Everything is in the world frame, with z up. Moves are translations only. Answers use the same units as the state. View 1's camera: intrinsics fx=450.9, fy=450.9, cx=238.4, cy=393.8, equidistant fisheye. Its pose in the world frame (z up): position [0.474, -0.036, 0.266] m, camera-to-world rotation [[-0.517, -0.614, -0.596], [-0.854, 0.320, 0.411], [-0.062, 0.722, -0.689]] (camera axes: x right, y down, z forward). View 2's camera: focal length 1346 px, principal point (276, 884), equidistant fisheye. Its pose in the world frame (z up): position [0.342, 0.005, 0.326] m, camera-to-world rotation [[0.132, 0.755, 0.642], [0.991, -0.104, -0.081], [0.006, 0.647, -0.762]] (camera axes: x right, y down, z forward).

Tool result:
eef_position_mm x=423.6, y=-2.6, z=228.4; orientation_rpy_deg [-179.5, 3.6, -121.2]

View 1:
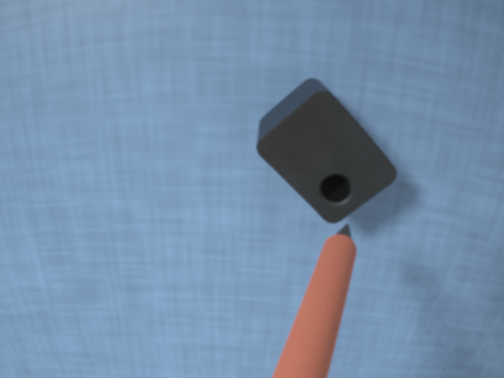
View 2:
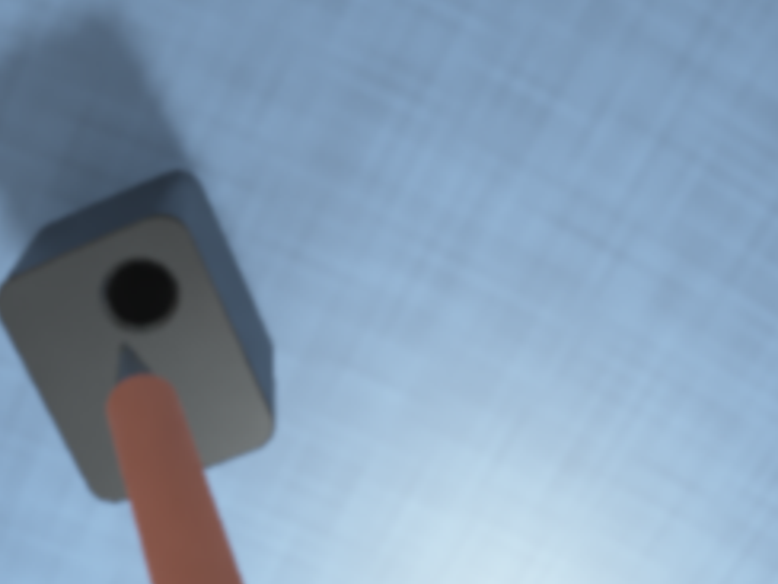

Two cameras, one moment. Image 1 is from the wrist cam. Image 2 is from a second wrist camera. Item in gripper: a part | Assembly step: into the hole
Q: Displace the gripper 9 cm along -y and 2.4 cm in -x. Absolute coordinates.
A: x=399.6, y=-92.6, z=228.4
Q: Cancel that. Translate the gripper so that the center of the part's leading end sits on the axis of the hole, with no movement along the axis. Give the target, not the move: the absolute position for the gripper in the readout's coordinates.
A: x=424.5, y=-3.1, z=228.4
